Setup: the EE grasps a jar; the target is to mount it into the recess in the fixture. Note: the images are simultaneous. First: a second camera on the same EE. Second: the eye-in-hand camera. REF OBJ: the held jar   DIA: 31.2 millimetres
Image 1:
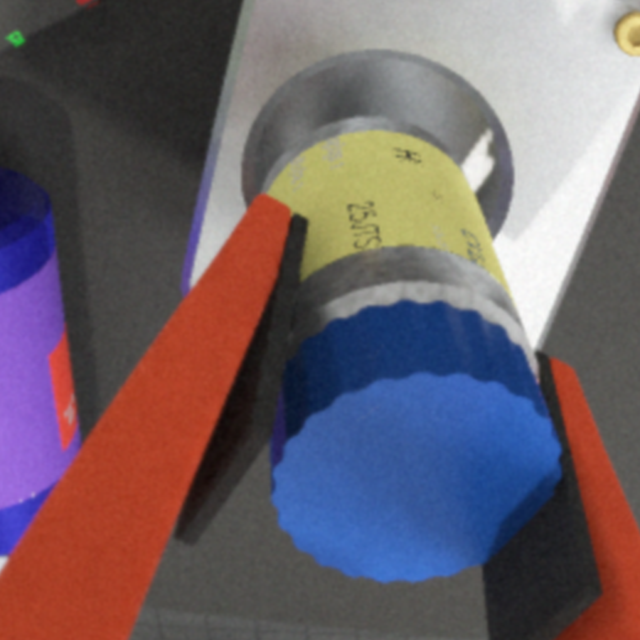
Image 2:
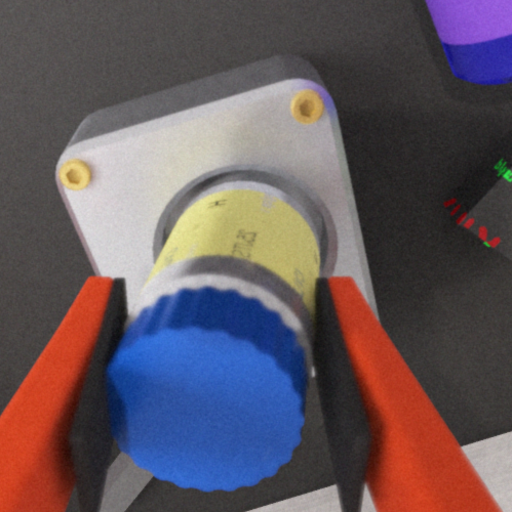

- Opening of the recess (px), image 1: (377, 181)
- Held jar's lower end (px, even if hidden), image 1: (364, 208)
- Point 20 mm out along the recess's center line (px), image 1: (375, 240)
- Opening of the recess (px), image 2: (245, 253)
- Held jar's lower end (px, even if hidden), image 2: (246, 248)
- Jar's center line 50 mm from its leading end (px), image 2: (208, 383)
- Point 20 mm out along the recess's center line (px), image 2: (248, 298)
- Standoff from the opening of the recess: 3.8 mm
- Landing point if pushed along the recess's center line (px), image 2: (246, 240)
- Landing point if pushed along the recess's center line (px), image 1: (365, 197)

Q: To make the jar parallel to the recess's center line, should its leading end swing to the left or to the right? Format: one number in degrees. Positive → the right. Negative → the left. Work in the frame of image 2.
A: -8

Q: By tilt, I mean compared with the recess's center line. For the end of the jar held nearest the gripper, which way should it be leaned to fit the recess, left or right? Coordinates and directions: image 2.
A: right

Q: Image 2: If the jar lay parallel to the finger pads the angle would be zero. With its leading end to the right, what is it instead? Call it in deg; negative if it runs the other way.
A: 8

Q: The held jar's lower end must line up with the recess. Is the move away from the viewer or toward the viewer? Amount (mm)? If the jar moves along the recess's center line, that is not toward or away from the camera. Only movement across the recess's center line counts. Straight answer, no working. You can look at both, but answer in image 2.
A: Away, 3.2 mm

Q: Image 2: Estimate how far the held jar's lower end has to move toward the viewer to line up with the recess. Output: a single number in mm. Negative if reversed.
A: -3.2

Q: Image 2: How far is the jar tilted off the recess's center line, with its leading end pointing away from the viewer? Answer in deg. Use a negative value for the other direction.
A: 1

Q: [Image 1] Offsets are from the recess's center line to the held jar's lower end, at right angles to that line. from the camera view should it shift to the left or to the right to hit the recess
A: to the right
